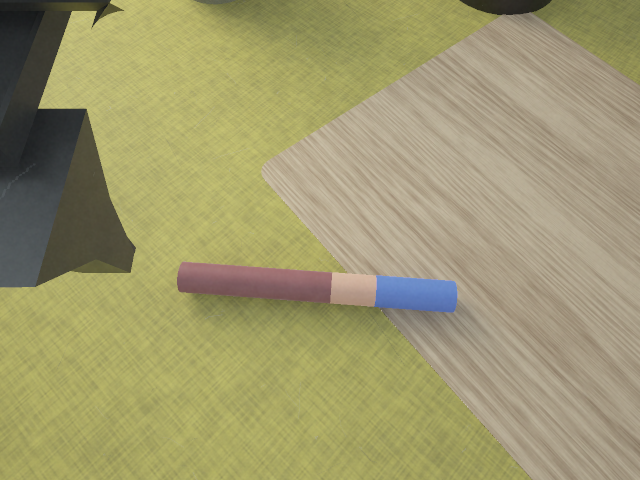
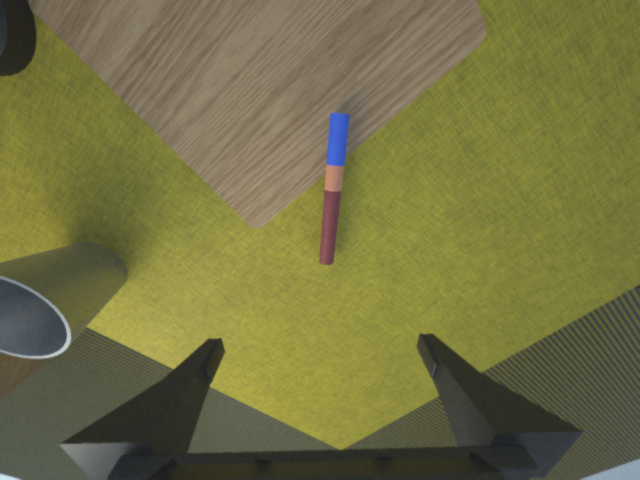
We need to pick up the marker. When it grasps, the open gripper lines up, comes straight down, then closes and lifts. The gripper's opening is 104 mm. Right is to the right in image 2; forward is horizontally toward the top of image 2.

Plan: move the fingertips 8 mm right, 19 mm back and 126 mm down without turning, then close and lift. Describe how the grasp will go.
It's held firmly, and lifts cleanly.
